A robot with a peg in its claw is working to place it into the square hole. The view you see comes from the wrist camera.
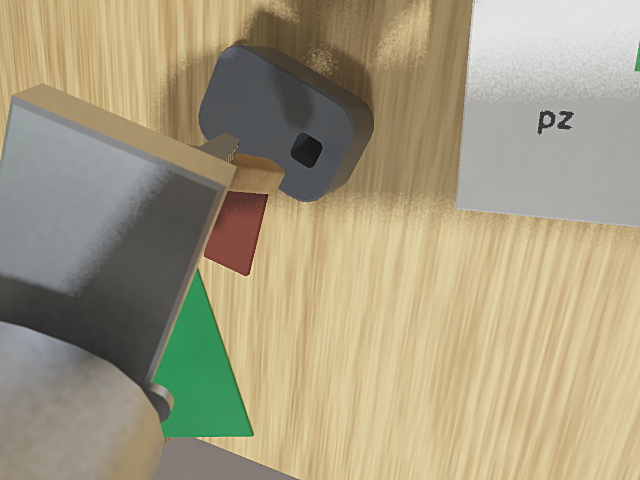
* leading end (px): x=270, y=176
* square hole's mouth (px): x=306, y=150
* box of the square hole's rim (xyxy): [288, 129, 324, 170]
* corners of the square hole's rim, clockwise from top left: x=300, y=129, x=324, y=144, x=312, y=170, x=288, y=155
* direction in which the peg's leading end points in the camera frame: [0.54, -0.02, 0.84]
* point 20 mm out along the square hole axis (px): x=282, y=157
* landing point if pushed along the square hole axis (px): x=305, y=163
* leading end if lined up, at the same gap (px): x=270, y=161
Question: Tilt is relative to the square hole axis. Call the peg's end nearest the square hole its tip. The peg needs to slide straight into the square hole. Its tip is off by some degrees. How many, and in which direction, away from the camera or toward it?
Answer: 5 degrees, toward the camera.
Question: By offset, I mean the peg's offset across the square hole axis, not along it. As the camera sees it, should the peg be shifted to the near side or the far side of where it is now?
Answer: the near side
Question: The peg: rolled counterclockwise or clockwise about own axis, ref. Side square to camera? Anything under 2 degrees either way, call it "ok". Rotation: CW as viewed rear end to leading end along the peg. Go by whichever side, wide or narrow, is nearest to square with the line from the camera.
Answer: clockwise
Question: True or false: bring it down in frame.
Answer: False
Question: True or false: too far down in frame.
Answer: True
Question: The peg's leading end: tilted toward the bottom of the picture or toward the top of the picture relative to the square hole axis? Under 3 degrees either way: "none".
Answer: down
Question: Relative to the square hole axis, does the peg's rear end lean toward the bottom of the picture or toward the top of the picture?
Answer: up
